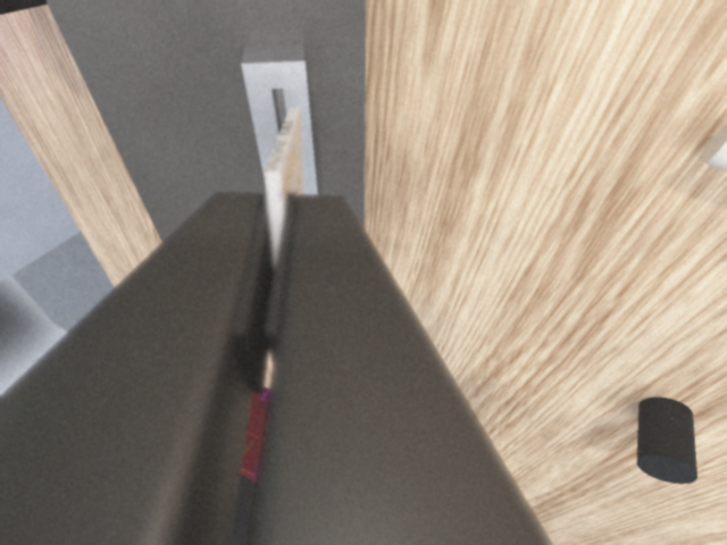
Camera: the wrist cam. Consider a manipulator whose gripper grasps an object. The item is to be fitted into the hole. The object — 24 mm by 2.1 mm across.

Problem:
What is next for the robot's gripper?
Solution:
Tilt the object's tail end 6° to the right and 9° further from the camera, pivoting on its leading end. Twist it 4° anticlockwise, as seen from its tail end. Shift the object 2.8 mm to the left and 1.0 mm further from the camera. Then guide it straight in.
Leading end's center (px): [298, 166]
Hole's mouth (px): [285, 141]
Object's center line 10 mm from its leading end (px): [293, 186]
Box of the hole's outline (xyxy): [271, 88, 296, 185]
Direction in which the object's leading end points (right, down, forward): [-0.04, -0.60, 0.80]
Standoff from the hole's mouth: 12.8 mm
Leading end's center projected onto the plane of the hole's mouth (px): [297, 137]
